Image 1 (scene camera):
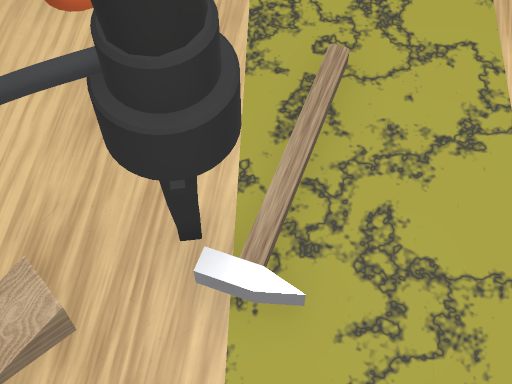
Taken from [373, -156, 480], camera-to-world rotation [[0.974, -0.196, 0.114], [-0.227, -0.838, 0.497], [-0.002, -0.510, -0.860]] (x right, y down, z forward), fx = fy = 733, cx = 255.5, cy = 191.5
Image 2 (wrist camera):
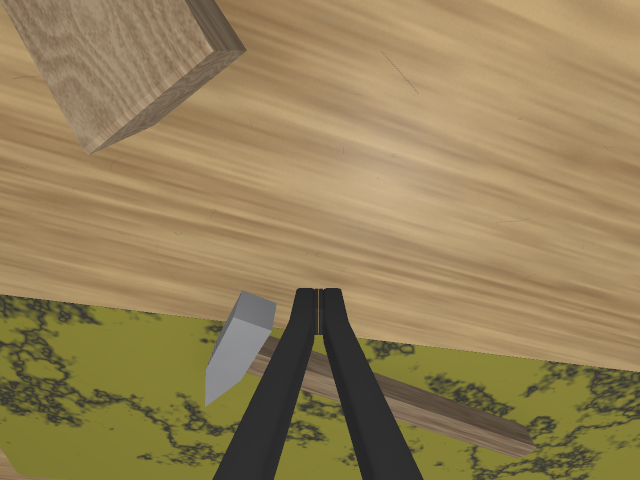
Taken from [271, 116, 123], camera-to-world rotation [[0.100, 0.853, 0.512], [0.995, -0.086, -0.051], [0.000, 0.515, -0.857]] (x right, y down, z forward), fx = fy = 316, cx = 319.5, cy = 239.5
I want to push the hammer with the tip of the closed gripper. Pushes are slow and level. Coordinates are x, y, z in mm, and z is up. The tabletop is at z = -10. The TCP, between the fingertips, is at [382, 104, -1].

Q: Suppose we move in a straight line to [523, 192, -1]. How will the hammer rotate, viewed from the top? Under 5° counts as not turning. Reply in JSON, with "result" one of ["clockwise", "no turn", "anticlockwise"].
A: {"result": "clockwise"}
